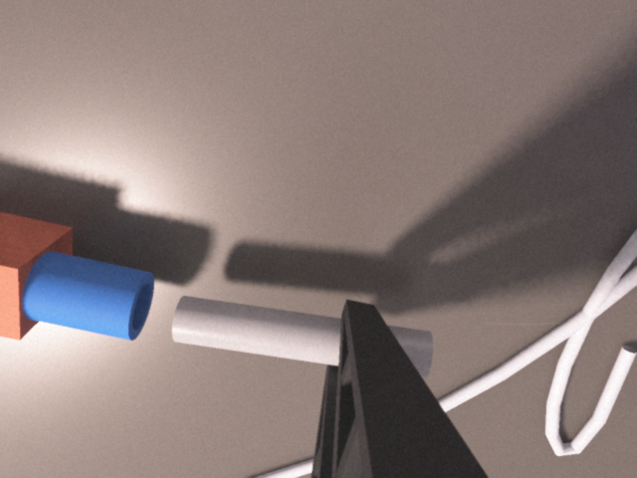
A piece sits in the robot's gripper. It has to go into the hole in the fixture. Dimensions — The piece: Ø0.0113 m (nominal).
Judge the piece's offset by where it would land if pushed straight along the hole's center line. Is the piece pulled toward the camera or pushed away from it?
pulled

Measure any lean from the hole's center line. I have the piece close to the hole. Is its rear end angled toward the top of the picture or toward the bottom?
Top

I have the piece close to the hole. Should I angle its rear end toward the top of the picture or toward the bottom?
Bottom

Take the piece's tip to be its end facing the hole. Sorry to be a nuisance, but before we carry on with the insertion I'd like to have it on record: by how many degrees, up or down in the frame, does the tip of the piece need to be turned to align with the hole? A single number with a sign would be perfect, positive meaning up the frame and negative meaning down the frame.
+3°

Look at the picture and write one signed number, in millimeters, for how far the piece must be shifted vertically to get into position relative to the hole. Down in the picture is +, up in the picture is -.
-1 mm

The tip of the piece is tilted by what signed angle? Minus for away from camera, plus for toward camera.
-6°
